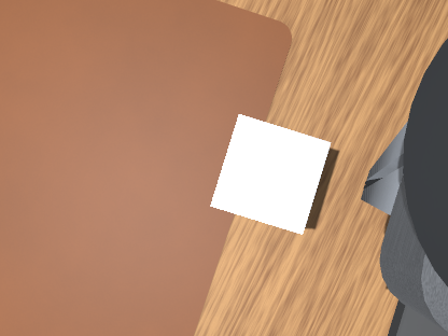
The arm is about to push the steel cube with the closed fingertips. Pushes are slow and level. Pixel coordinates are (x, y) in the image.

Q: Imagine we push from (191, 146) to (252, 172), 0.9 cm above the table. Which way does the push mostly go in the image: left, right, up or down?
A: right

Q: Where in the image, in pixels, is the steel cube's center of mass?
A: (268, 177)

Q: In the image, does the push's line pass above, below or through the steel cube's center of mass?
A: Through it

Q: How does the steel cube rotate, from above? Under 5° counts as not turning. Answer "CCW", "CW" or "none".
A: none
